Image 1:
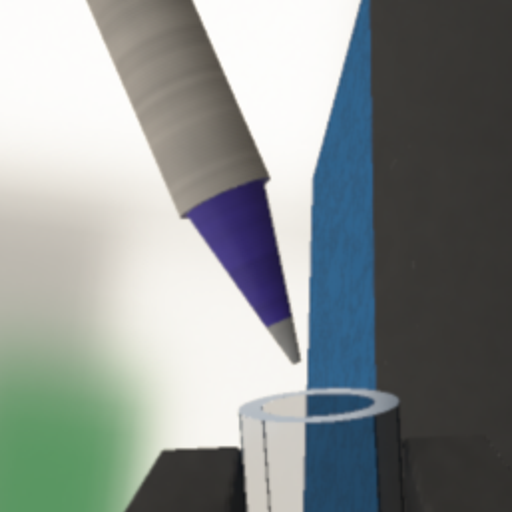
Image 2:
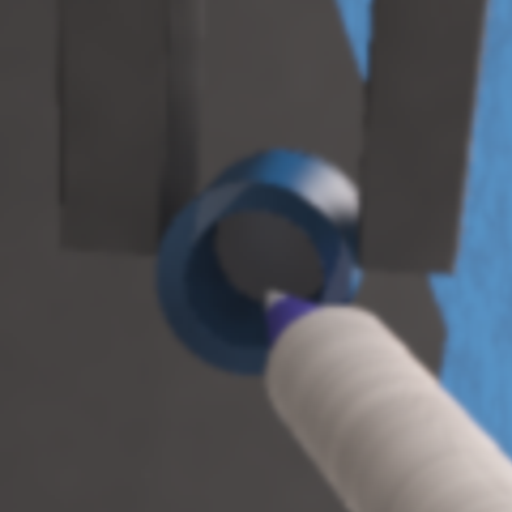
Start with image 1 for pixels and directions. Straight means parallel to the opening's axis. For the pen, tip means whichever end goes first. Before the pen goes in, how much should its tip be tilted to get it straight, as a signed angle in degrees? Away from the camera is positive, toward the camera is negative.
+8°
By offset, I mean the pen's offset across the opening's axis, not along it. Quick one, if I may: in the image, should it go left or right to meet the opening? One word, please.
right
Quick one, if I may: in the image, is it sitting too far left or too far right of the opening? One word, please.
left
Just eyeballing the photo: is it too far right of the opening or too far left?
It's too far left.
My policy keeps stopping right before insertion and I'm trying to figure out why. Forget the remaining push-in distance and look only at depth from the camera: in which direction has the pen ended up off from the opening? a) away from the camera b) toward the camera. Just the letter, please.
a
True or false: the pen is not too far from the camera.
False
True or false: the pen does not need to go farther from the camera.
True
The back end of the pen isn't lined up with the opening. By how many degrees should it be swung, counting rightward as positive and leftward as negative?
+20°
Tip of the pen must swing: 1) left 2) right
1
